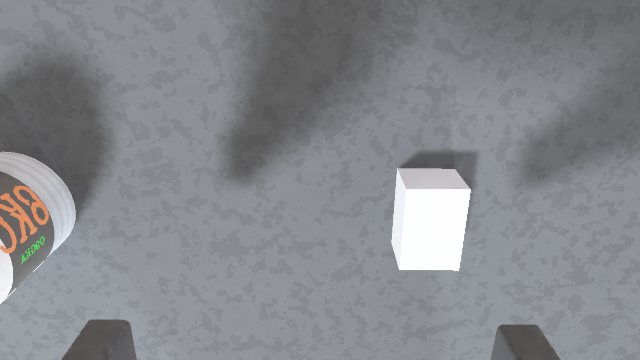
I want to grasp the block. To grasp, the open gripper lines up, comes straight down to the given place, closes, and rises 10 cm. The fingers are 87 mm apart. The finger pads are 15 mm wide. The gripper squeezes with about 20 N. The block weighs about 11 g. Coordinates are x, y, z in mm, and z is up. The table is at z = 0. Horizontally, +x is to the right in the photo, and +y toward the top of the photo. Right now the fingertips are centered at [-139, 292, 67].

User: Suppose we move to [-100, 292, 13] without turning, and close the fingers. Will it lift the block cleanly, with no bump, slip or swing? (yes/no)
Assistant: yes

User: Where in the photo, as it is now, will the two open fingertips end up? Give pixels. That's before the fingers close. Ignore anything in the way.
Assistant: [302, 235] and [547, 239]

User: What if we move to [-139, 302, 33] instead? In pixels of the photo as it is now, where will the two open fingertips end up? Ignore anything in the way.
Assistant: [172, 240] and [456, 244]
